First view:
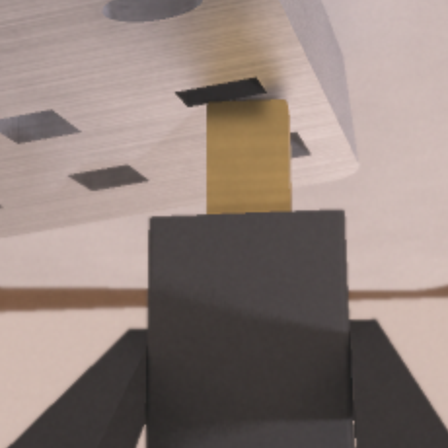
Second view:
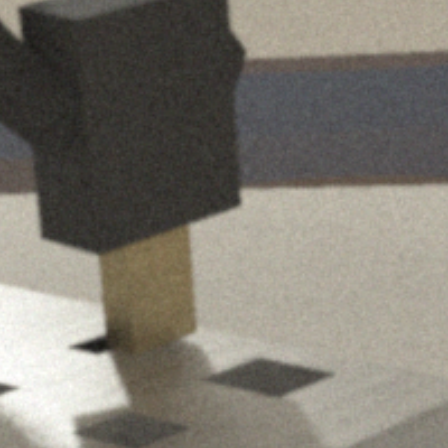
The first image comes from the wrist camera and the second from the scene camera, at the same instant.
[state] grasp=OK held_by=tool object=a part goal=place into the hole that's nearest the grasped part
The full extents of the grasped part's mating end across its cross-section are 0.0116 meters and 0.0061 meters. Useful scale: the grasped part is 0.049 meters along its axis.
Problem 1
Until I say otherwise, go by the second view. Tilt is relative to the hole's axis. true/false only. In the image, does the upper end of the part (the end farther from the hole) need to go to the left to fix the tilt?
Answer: false
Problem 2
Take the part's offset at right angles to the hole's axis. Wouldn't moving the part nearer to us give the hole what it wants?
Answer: No
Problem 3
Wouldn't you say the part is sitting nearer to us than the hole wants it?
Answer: Yes
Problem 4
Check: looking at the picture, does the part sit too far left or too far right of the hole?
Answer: Too far right
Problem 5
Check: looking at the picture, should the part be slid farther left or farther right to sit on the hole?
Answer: Farther left
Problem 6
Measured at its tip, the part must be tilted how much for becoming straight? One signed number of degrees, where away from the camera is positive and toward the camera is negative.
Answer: -4°
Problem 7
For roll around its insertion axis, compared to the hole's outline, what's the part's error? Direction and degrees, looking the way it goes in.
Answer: Clockwise 8°
